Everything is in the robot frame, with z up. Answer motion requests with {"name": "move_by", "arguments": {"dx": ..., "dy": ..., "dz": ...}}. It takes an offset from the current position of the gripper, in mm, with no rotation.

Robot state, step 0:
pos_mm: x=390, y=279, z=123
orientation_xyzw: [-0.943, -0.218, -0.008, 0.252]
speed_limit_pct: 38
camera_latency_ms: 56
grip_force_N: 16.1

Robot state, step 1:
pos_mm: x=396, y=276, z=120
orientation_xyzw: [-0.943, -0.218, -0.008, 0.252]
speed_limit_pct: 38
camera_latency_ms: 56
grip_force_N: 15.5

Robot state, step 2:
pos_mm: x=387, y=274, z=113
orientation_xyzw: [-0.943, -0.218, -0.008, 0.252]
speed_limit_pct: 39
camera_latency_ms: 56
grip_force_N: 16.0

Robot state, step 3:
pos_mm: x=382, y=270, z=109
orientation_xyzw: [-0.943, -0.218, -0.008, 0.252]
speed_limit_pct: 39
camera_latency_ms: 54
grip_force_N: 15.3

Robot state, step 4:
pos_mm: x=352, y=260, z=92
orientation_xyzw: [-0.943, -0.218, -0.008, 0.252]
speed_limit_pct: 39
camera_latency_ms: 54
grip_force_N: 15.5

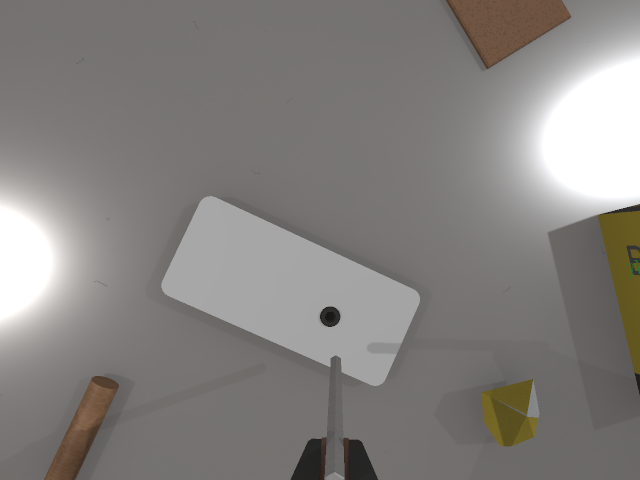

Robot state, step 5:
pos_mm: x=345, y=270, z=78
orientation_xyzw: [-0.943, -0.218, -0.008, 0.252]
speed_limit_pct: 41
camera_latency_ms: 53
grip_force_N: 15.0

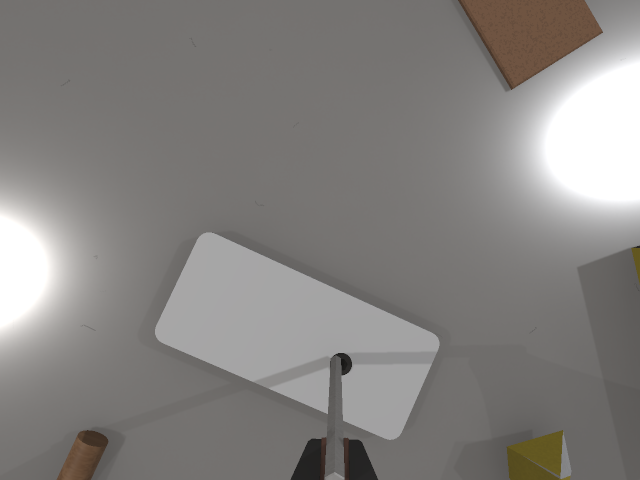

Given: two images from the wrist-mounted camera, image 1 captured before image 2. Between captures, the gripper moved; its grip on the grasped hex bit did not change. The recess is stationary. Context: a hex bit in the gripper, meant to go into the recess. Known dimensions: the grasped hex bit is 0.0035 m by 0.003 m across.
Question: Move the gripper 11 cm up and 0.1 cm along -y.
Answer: {"name": "move_by", "arguments": {"dx": 0, "dy": -1, "dz": 110}}
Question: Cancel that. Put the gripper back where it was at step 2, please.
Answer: {"name": "move_by", "arguments": {"dx": 42, "dy": 4, "dz": 35}}
